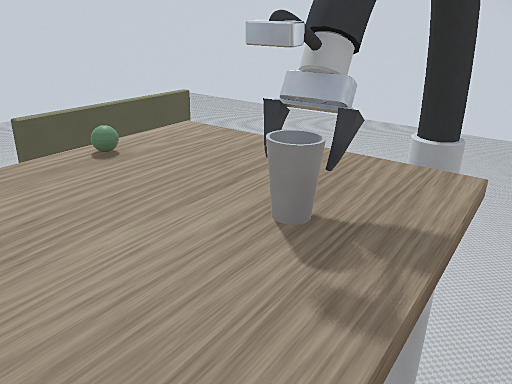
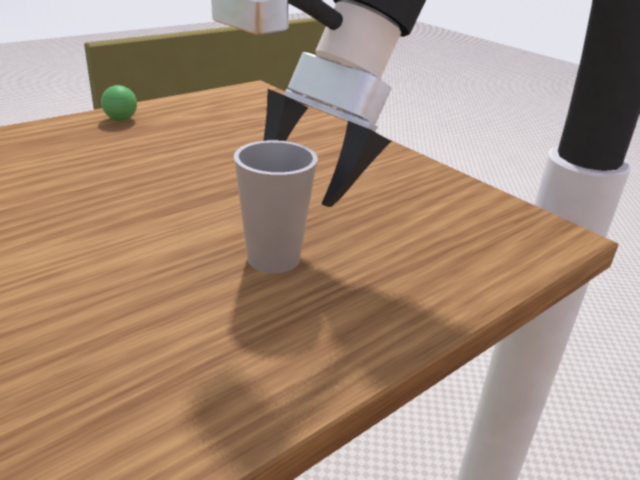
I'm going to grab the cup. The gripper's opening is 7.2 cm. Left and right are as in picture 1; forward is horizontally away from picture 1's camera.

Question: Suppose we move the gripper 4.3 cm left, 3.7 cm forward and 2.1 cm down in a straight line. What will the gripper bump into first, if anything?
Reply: Nothing
